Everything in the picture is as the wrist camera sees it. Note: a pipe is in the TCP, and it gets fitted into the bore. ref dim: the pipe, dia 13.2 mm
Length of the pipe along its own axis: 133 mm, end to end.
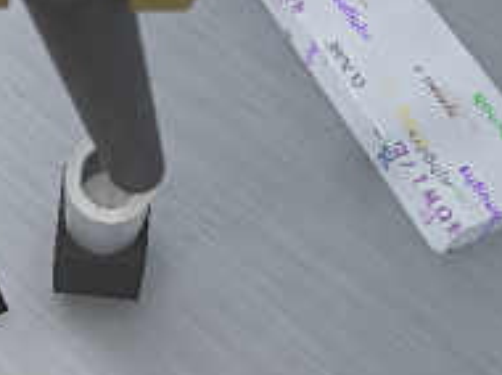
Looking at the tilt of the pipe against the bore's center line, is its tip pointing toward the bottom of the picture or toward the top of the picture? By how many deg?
Up, 3°
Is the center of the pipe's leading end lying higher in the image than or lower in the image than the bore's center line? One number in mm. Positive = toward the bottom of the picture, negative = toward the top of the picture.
0
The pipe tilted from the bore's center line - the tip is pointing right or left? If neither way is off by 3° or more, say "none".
Right
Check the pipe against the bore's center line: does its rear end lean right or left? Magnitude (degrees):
Left, 7°
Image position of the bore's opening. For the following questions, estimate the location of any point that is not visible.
(110,176)
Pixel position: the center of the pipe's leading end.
(136,165)
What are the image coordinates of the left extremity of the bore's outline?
(81,176)
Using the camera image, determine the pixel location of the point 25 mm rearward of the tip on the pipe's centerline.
(129,143)
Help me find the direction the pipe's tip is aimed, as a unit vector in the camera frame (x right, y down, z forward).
[0.10, 0.33, 0.94]
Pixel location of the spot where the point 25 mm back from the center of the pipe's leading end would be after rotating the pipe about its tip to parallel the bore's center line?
(143,138)
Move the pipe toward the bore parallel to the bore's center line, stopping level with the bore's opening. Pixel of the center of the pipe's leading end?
(134,174)
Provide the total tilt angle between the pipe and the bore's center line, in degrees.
7°
